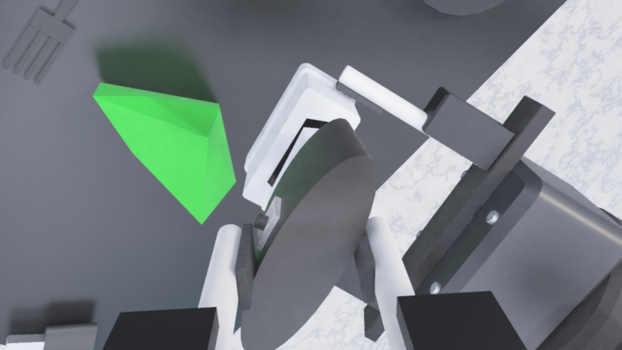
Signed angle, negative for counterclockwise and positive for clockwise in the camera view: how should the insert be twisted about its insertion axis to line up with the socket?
4°

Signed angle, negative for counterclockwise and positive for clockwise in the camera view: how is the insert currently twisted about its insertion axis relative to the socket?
-4°
